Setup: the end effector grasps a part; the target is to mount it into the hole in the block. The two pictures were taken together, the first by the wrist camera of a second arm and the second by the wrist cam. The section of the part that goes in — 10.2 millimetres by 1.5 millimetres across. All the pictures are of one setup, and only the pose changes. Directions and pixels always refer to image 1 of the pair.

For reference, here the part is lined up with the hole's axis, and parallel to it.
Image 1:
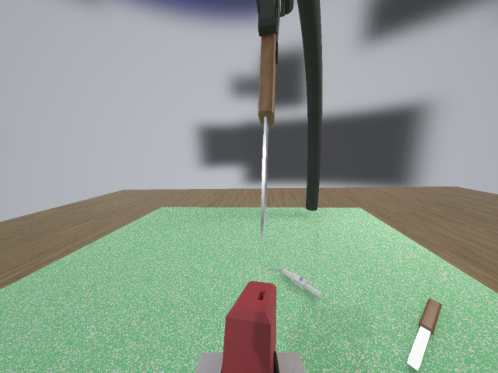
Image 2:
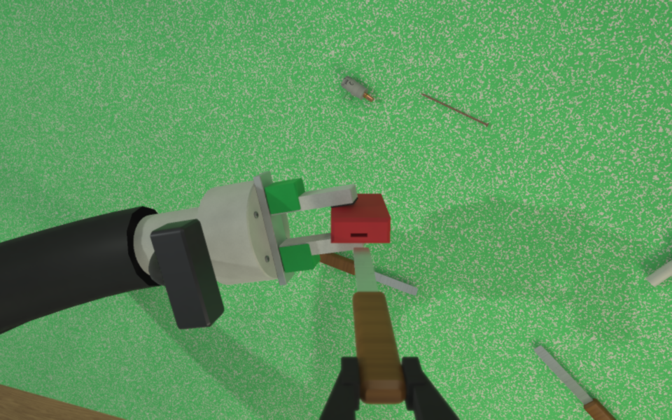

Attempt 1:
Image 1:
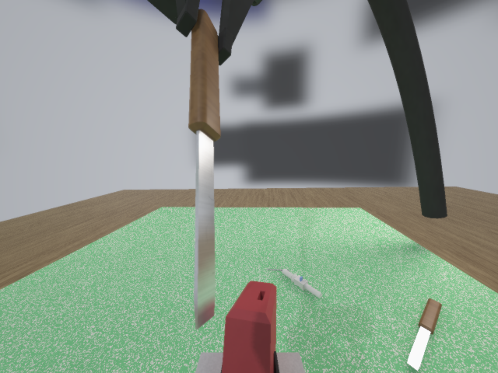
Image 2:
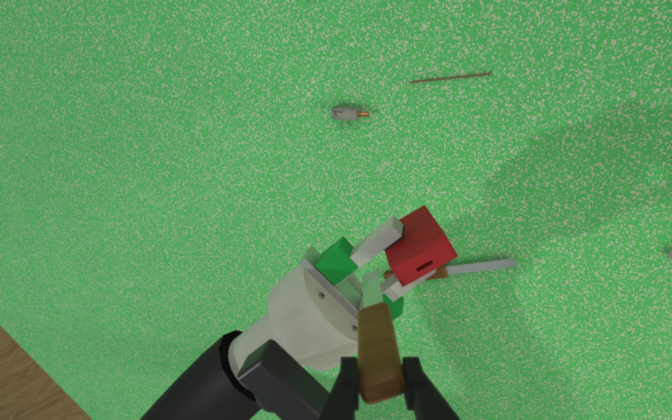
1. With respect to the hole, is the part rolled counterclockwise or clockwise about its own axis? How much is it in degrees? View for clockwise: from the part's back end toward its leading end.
11 deg clockwise
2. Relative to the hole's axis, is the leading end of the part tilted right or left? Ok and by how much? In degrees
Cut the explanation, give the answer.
7 deg right
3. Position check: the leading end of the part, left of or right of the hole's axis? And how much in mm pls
21.7 mm left
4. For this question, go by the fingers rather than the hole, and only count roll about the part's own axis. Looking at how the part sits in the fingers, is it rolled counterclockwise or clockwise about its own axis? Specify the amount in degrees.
21 deg counterclockwise
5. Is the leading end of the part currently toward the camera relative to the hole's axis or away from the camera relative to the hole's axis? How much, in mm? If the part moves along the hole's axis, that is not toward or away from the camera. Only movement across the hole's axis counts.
26.8 mm toward
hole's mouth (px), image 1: (261, 294)

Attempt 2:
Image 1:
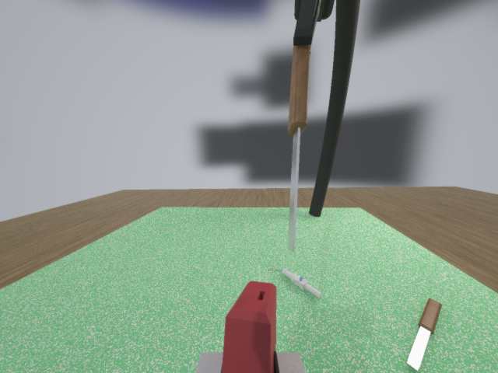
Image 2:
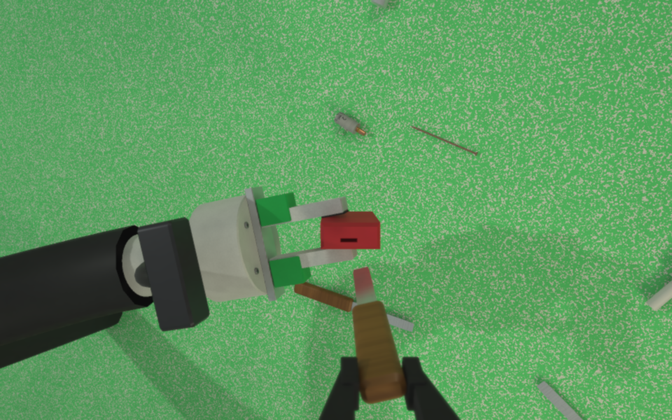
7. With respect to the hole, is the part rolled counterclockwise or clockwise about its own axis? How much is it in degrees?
13 deg counterclockwise
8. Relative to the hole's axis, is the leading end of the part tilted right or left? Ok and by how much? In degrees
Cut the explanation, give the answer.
3 deg left
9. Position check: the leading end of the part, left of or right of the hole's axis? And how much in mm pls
14.8 mm right
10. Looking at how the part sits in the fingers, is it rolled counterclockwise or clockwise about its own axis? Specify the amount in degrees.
13 deg counterclockwise
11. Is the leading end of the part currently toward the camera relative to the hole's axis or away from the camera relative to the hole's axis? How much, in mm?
6.1 mm away
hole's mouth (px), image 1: (261, 294)

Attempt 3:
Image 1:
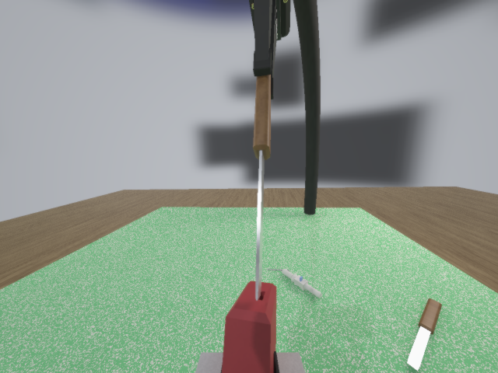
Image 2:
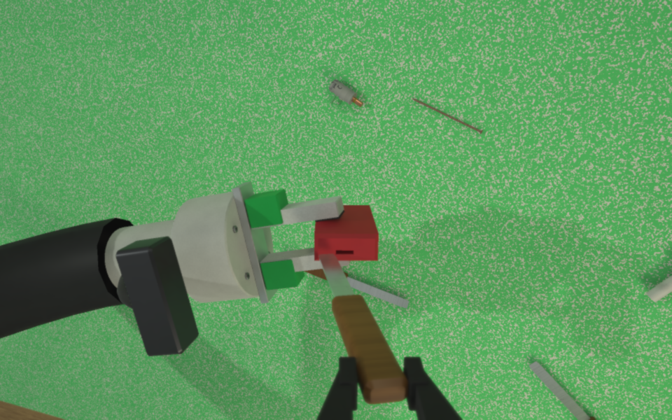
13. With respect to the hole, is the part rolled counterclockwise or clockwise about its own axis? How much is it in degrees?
0 deg
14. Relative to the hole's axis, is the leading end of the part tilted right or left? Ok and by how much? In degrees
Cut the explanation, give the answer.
1 deg right
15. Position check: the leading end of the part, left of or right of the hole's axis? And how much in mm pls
1.3 mm left
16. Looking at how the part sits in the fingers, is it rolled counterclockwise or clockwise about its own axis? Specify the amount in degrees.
0 deg
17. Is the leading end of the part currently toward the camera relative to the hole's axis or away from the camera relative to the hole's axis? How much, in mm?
11.6 mm toward
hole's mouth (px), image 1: (261, 294)
